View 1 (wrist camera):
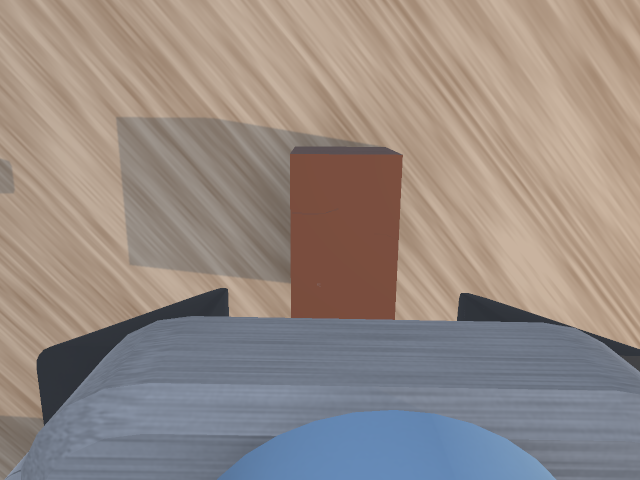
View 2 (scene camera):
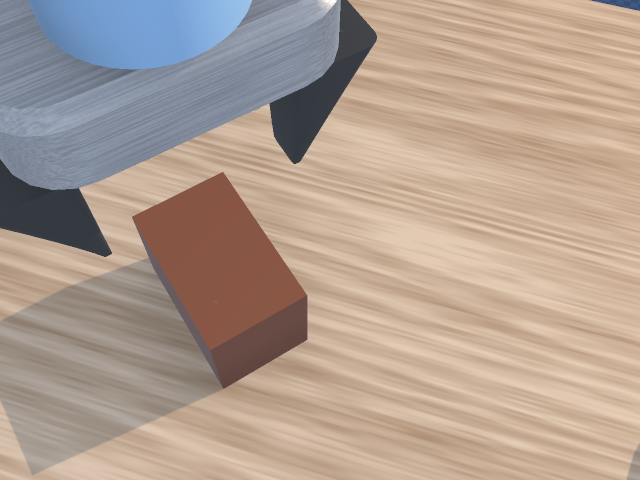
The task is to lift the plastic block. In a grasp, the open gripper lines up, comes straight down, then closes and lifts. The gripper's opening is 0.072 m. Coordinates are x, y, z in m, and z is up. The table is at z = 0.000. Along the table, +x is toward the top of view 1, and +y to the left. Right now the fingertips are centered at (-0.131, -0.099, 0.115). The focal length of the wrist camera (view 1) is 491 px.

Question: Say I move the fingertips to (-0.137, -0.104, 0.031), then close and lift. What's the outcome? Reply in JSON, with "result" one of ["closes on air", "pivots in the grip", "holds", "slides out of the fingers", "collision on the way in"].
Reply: {"result": "holds"}

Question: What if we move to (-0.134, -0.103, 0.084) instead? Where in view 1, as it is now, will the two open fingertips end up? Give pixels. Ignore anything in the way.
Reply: (254, 286) and (445, 290)

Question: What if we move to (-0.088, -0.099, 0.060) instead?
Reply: (247, 157) and (426, 161)

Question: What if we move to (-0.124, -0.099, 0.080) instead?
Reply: (243, 259) and (433, 263)
